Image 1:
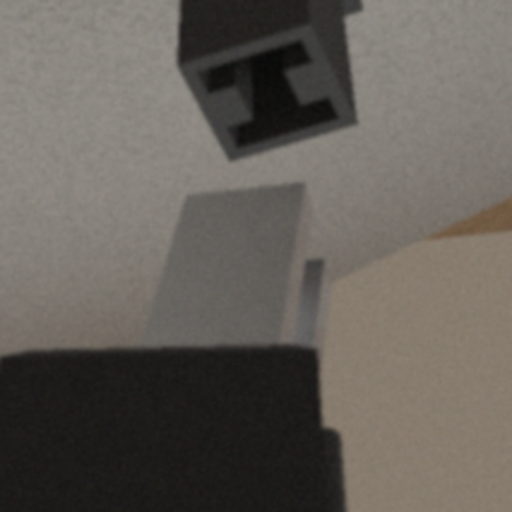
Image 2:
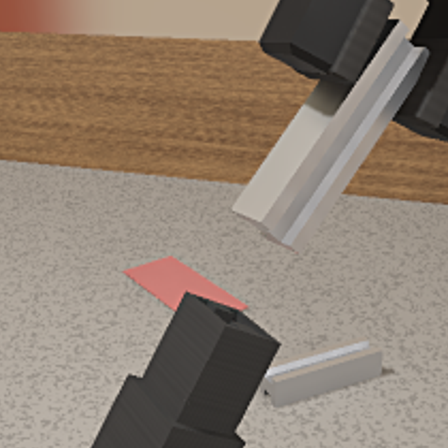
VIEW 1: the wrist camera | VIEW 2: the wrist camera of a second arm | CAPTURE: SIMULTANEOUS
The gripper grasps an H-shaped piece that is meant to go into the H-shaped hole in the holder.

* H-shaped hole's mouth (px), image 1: x=268, y=95
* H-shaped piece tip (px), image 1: x=259, y=240
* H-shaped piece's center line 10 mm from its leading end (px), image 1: x=244, y=312
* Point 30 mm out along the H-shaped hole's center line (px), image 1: x=277, y=334
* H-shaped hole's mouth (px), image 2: x=232, y=317
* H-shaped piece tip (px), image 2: x=264, y=231
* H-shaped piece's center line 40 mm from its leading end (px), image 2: x=373, y=72
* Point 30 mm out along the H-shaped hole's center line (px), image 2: x=301, y=183
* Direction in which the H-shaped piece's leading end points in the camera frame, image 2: [-0.58, 0.81, -0.11]
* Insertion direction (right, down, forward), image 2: [-0.45, 0.89, 0.08]
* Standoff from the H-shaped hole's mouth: 18.1 mm
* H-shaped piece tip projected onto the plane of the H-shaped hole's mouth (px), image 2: x=223, y=311
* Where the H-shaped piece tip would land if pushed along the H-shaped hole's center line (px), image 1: x=255, y=107
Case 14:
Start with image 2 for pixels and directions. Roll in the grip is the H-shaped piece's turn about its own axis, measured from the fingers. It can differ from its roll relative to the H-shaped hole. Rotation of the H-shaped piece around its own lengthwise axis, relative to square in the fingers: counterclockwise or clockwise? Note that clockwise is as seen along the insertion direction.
Counterclockwise
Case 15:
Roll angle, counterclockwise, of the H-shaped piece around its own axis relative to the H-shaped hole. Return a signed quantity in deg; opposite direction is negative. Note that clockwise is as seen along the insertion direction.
-8
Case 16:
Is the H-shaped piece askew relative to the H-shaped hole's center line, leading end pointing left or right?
Left
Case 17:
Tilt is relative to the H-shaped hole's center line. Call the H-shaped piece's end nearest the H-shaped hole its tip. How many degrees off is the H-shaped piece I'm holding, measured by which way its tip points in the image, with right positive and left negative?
-7°
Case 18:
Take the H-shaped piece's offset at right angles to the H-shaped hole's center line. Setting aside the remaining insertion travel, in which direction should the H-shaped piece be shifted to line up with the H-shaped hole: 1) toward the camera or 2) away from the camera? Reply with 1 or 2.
1
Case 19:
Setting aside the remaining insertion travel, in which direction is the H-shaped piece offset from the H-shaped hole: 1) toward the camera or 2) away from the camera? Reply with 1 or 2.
2
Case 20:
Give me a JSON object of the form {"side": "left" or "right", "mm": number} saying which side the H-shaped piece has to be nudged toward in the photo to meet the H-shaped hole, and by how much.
{"side": "right", "mm": 2.1}
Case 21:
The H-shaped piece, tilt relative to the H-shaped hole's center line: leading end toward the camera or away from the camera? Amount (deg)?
Toward, 12 deg
